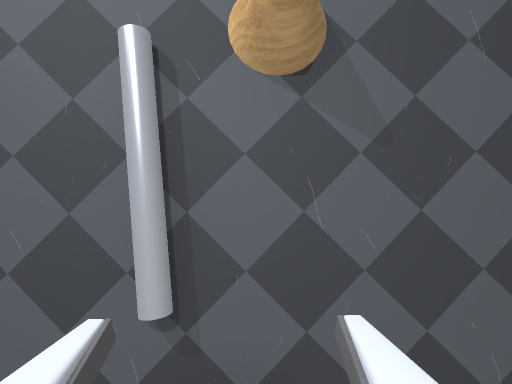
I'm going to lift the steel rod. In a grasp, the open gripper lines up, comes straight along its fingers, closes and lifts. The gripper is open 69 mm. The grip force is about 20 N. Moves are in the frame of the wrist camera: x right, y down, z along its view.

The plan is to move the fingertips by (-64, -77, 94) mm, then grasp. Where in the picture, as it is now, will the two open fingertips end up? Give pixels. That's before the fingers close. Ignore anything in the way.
(86, 137) and (194, 135)

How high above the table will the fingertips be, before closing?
10 mm

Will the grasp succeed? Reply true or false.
true
